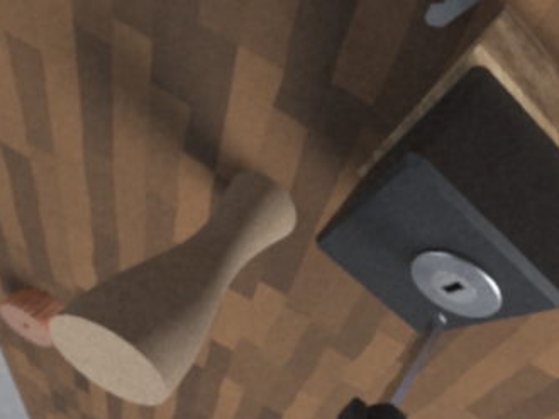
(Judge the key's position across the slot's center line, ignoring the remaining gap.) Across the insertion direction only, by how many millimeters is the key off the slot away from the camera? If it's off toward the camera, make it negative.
+3.2 mm
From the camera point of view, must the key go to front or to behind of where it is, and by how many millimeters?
To front, 3.2 mm
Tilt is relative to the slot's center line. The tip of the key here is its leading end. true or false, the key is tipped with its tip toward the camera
false
